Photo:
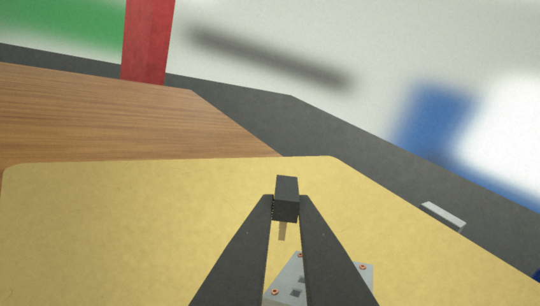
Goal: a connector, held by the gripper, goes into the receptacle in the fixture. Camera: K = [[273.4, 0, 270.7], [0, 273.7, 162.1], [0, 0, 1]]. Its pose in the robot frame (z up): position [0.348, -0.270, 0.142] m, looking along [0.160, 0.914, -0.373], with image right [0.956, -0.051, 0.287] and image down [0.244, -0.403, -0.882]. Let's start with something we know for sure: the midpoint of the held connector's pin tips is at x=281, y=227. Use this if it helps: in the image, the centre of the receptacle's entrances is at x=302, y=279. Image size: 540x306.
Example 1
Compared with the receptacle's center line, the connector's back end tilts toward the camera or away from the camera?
toward
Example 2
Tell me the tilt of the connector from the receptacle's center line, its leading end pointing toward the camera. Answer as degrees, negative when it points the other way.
-4
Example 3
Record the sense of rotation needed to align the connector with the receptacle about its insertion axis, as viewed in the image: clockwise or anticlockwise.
clockwise
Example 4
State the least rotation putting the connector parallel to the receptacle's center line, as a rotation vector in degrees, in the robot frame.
[-6, -10, 0]
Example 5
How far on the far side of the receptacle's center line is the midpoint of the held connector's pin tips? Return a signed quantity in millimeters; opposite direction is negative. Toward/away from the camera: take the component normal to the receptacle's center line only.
5.6
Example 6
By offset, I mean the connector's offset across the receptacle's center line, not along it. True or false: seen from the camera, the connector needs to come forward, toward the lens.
True
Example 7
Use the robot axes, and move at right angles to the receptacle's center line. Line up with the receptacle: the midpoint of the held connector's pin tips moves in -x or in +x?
+x
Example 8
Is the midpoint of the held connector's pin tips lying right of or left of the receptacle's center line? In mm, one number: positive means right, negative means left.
-10.3
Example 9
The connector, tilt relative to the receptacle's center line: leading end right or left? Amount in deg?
left, 11°
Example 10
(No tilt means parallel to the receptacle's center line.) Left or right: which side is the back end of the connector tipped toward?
Right
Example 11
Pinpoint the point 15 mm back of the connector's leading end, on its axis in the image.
x=284, y=204
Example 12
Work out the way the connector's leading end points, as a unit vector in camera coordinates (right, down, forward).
[-0.10, 0.95, 0.29]
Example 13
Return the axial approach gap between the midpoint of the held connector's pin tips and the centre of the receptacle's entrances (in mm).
30.9 mm
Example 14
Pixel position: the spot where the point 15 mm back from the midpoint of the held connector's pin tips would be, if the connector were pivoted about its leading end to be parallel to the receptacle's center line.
x=280, y=203
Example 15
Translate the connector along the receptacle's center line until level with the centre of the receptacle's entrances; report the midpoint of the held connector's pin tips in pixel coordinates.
x=285, y=274
